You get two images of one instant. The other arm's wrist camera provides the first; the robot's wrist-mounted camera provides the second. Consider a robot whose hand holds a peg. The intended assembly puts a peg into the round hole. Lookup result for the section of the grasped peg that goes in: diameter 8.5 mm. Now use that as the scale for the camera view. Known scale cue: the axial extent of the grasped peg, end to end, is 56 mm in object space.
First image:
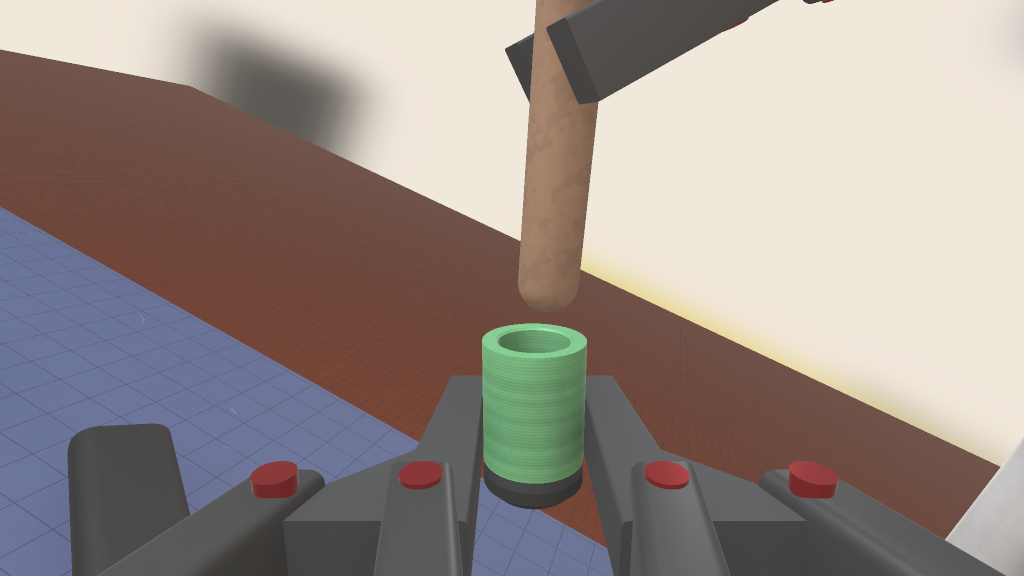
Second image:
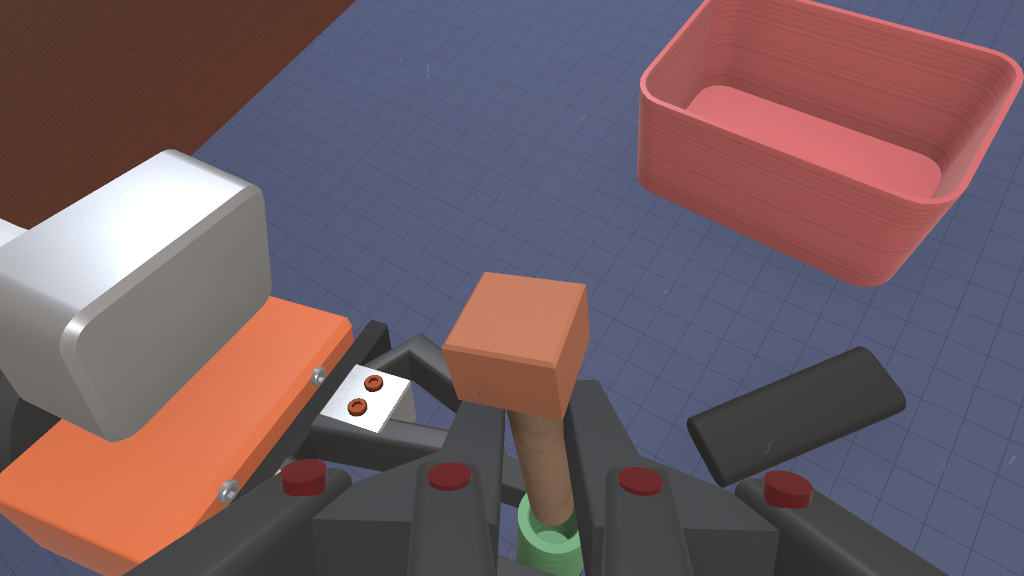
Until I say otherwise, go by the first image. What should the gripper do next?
Swing the peg's tail end 4 degrees left and 8 degrees away from the camera, pivoting on its tip. Shift the peg 0.16 cm left. Then push it straight in.
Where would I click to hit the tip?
(545, 309)
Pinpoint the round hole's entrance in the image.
(534, 339)
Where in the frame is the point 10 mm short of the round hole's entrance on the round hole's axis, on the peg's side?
(535, 272)
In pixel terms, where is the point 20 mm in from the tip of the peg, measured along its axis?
(558, 169)
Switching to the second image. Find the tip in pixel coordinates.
(554, 512)
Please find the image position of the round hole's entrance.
(554, 515)
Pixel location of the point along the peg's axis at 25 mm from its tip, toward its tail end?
(540, 441)
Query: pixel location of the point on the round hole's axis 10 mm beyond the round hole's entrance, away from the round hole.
(558, 490)
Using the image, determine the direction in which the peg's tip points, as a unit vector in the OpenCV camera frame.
[0.14, 0.74, 0.66]
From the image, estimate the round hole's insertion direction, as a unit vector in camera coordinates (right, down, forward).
[-0.01, 0.75, 0.66]
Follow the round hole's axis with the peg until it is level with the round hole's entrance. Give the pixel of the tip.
(552, 523)
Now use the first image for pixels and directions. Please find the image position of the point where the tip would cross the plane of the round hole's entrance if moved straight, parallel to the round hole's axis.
(545, 339)
